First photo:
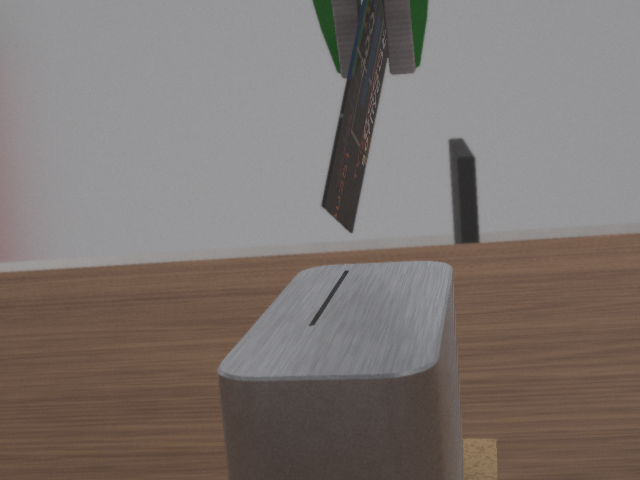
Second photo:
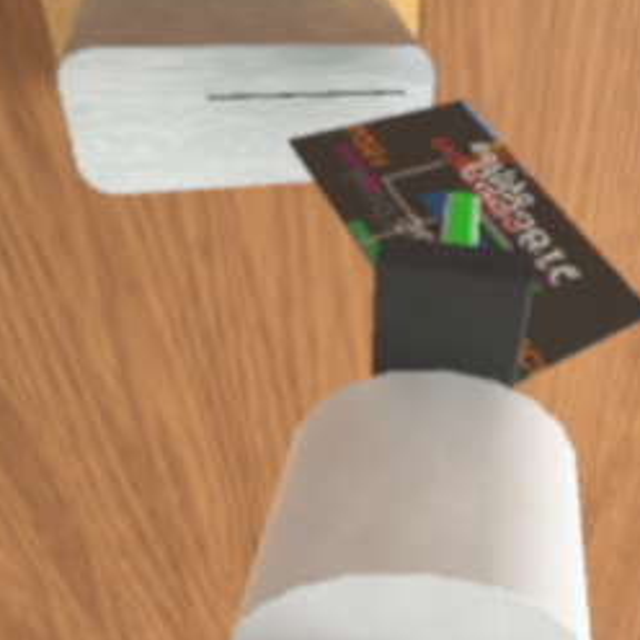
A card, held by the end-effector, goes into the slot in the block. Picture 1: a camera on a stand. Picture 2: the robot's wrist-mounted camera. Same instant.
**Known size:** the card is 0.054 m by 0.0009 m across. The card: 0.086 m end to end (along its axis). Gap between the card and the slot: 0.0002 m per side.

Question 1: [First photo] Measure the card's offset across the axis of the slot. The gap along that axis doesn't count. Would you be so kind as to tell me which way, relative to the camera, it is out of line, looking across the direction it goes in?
Away from the camera
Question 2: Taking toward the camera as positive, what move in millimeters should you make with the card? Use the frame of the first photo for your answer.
16 mm
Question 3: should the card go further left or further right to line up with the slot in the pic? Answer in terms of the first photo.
further left
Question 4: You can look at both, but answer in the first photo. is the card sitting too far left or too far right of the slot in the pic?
too far right
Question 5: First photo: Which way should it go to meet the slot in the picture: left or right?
Left
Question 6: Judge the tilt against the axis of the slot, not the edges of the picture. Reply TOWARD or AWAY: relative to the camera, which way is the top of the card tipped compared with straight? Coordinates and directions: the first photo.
AWAY
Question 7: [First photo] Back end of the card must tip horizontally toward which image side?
Left
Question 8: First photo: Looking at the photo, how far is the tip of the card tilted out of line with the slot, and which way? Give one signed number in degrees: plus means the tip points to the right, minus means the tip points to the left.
-16°
